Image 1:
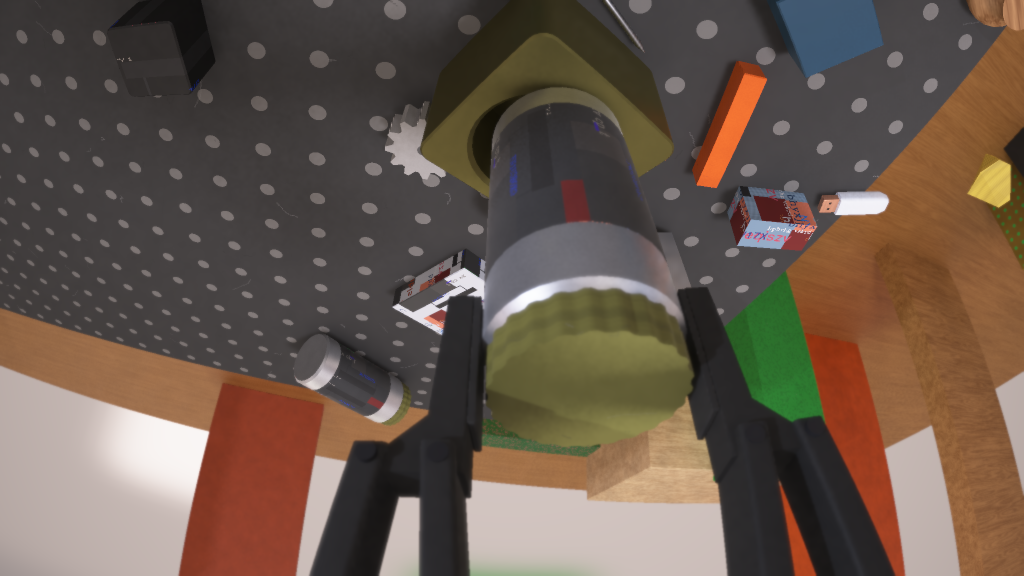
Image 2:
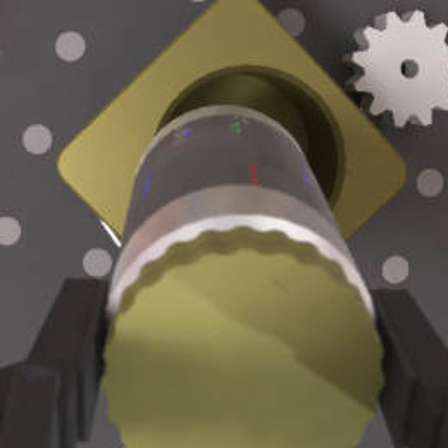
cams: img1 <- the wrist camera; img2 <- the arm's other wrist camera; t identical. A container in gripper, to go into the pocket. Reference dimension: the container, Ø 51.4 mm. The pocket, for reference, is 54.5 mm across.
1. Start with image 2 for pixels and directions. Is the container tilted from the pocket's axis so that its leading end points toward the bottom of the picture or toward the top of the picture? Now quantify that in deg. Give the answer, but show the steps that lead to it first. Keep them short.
Leading end at (223, 190)
50 mm back along its center line: (229, 249)
If it were straight, that would be at (241, 214)
The difference has a component of 35.5 px toward the bottom of the picture
At about 4.15 px/mm, that's 35.5 / 4.15 = 8.6 mm
Its rear end leans asin(8.6 / 50) = 10° that way, so its leading end points toward the top of the picture
Final answer: 10 degrees up
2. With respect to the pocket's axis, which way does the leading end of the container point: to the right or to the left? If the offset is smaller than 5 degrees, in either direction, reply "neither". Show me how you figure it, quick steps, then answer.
Leading end at (223, 190)
50 mm back along its center line: (229, 249)
If it were straight, that would be at (241, 214)
The difference has a component of 11.4 px to the left
At about 4.18 px/mm, that's 11.4 / 4.18 = 2.7 mm
Its rear end leans asin(2.7 / 50) = 3° that way, so its leading end points to the right
Final answer: neither
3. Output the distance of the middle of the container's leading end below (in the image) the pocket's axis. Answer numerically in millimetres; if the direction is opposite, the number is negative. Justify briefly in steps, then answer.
Leading end at (223, 190), pocket at (249, 163)
Gap along the axis ≈ 4.4 mm
Pushed straight in, it lands at (221, 188)
Its miss has a component of 25.1 px toward the bottom of the picture
Scale that way ≈ 3.36 px/mm
Offset = 25.1 / 3.36 = 7.5 mm
Final answer: 7.5
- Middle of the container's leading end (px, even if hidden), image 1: (557, 144)
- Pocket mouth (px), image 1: (537, 152)
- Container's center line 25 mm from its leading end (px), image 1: (562, 178)
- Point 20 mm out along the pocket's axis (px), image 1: (537, 185)
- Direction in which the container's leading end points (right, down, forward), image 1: [0.00, -0.71, 0.71]
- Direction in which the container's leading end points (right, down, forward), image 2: [0.00, -0.39, 0.92]
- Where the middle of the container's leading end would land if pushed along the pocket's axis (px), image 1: (557, 137)
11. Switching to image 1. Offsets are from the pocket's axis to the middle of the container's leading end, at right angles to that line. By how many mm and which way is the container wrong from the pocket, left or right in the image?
8.0 mm right
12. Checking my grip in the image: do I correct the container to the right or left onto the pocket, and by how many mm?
Left, 8.0 mm
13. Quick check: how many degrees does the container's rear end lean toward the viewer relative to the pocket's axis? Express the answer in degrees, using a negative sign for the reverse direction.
10
